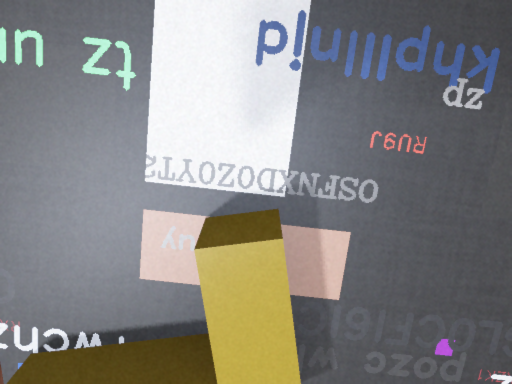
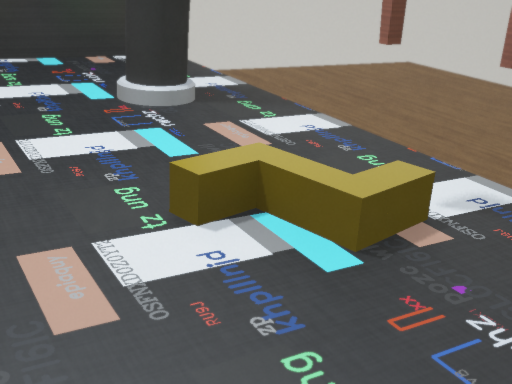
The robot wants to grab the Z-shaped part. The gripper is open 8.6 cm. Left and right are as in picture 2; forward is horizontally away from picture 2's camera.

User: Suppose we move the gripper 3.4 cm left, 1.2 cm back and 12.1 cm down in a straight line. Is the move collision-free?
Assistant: No
